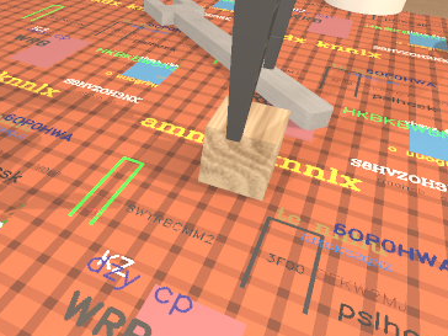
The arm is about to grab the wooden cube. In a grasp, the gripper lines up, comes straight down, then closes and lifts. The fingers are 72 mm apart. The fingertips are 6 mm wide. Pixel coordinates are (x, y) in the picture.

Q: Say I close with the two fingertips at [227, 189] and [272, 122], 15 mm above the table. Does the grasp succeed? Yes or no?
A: Yes
